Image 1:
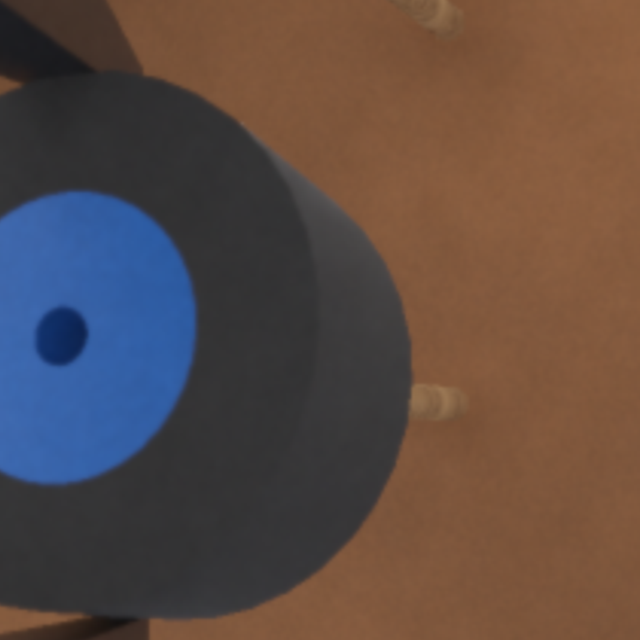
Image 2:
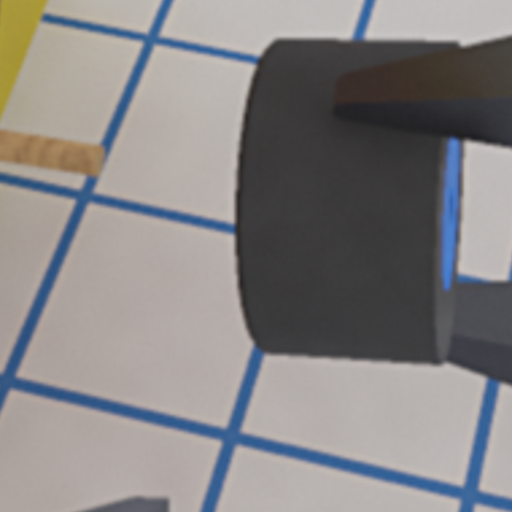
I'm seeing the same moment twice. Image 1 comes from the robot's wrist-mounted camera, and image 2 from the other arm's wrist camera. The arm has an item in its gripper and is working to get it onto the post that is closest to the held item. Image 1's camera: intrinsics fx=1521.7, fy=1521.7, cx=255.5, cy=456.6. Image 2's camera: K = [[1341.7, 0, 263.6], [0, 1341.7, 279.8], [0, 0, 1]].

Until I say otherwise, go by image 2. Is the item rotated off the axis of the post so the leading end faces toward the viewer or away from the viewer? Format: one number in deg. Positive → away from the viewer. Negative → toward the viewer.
5
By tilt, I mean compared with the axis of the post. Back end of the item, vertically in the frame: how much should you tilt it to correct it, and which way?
7°, down
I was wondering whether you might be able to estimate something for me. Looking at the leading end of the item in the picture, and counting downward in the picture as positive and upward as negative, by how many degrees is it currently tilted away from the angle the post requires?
+7°
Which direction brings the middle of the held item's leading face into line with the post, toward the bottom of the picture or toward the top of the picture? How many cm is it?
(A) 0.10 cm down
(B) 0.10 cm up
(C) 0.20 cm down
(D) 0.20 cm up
B
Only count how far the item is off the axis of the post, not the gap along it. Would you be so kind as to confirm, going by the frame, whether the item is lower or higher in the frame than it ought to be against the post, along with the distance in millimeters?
Lower, 1.0 mm
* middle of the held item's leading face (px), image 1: (193, 388)
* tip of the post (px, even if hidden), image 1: (311, 394)
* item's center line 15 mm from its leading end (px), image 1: (104, 353)
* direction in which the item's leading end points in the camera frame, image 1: [0.38, 0.12, 0.92]
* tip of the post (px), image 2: (99, 161)
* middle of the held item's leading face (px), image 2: (269, 197)
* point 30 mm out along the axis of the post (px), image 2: (346, 201)
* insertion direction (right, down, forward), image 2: [-0.98, -0.17, 0.12]
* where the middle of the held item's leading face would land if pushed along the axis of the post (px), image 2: (97, 169)
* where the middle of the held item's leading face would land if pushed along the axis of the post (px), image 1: (299, 394)
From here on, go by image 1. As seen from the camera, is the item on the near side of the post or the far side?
far
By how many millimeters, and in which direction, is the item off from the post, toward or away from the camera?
1.2 mm away from the camera
